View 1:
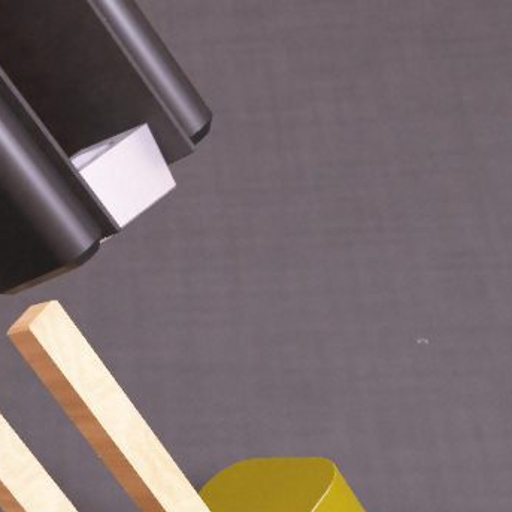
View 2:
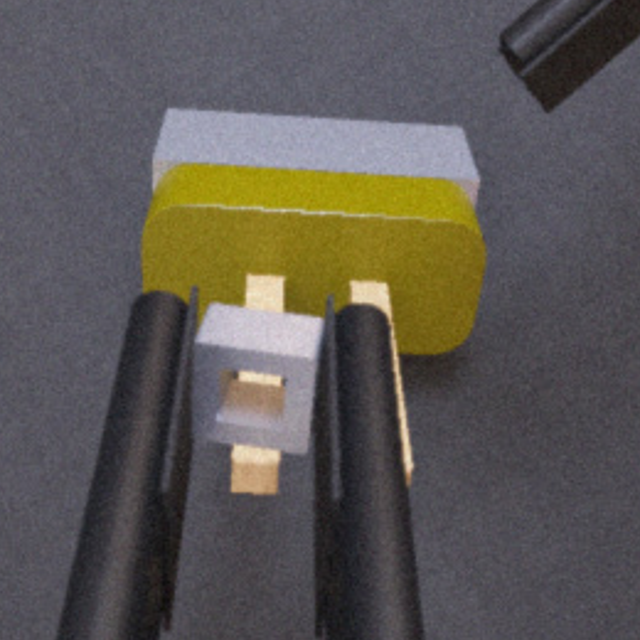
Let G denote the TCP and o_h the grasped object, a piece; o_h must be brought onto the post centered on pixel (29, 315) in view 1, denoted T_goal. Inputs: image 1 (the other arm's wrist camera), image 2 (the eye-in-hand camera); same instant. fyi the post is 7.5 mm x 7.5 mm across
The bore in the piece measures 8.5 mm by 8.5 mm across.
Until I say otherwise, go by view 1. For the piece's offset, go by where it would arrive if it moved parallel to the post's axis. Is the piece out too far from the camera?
No
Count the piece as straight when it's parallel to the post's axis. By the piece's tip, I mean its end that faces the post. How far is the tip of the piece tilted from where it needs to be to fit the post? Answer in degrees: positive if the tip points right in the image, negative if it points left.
-7°
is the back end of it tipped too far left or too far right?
right
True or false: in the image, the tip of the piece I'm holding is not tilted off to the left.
False
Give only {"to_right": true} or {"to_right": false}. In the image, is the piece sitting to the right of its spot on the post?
{"to_right": true}
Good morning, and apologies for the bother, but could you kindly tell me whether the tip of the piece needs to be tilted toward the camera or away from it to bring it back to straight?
Away
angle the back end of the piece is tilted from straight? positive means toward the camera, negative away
-4°
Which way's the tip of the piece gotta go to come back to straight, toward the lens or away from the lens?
Away
